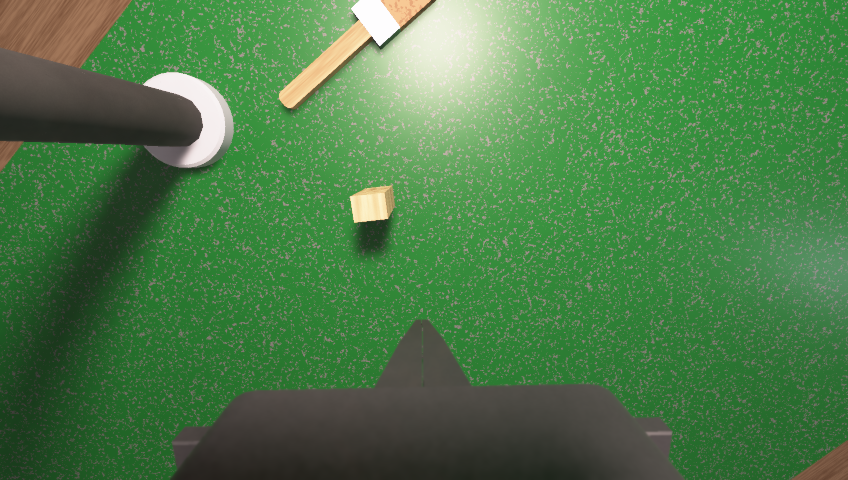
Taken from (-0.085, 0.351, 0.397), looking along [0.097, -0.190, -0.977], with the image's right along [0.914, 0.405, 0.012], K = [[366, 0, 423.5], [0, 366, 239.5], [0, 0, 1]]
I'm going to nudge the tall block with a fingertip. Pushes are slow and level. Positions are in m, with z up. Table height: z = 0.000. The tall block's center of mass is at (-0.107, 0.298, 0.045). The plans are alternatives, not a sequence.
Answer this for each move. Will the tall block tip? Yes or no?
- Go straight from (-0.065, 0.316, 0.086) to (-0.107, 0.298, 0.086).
Yes
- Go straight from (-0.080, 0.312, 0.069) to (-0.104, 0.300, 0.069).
Yes
